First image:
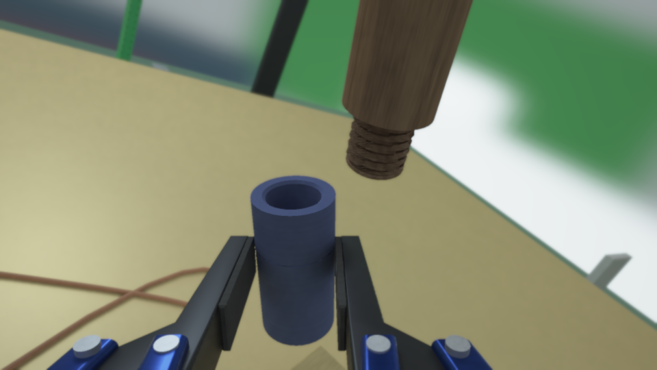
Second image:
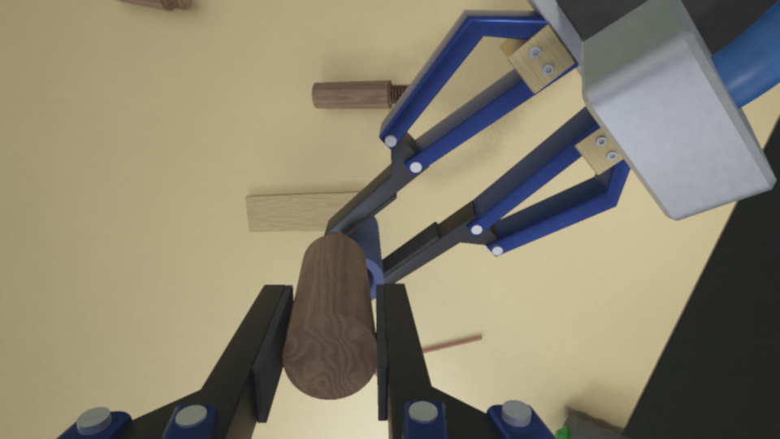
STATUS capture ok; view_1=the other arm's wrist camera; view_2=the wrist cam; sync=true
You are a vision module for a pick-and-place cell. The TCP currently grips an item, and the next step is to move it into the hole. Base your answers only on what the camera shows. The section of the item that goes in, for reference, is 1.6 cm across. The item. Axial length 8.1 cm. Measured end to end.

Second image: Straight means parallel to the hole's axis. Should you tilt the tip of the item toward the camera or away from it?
toward
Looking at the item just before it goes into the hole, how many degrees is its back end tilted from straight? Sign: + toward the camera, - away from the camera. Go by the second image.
+13°
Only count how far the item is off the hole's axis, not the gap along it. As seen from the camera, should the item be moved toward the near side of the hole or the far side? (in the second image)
far
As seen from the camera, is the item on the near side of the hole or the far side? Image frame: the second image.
near
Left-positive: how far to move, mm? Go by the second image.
-8.5 mm
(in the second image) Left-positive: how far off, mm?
8.5 mm
